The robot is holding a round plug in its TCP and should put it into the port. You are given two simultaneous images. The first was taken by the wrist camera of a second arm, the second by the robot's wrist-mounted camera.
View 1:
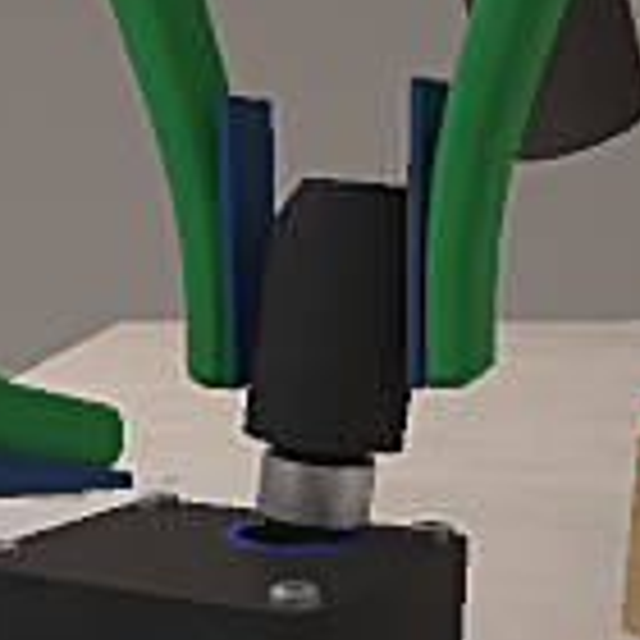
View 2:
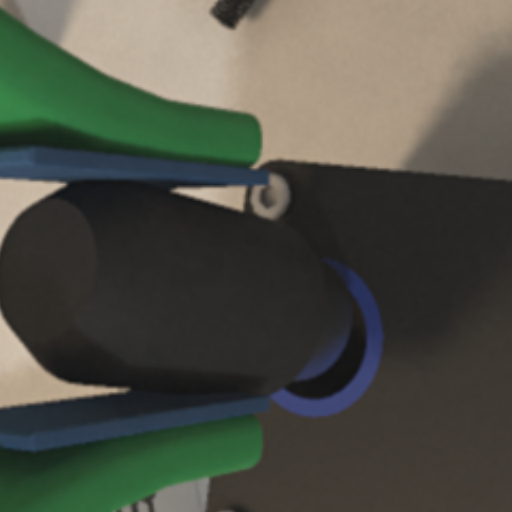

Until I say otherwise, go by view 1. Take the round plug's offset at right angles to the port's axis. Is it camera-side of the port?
Yes.

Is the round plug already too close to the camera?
Yes

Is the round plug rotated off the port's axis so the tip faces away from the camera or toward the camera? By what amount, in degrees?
Away, 0.2°

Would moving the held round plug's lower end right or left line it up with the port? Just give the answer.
Left

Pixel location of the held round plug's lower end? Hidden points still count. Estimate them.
(309, 530)

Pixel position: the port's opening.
(293, 534)

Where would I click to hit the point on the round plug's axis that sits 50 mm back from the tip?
(357, 189)

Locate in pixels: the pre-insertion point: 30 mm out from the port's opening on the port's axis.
(299, 335)

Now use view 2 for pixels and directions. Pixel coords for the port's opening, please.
(312, 336)

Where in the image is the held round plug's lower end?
(308, 319)

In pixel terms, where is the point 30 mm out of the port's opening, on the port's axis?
(178, 338)

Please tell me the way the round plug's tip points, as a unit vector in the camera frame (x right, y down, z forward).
[0.62, 0.14, 0.77]

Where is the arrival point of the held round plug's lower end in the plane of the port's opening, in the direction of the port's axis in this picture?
(311, 319)

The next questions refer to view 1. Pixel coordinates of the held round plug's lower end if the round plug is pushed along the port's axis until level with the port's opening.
(309, 535)
